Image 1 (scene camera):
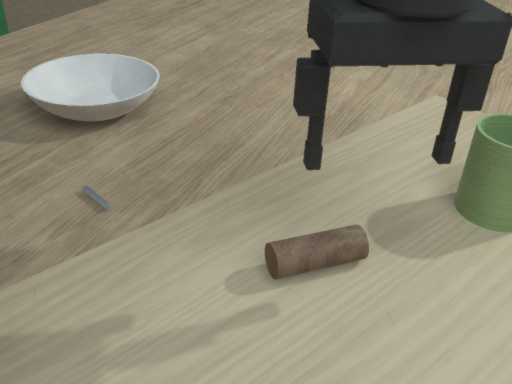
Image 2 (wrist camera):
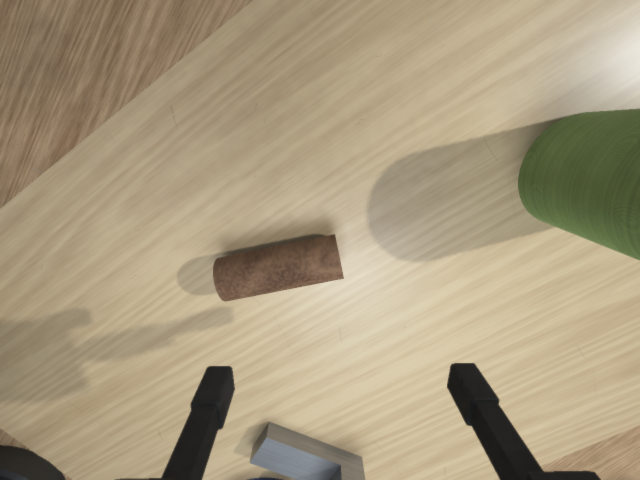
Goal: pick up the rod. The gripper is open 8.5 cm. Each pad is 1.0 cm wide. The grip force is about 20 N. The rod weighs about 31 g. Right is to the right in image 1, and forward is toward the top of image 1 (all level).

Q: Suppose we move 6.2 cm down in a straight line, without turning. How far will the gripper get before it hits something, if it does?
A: All the way
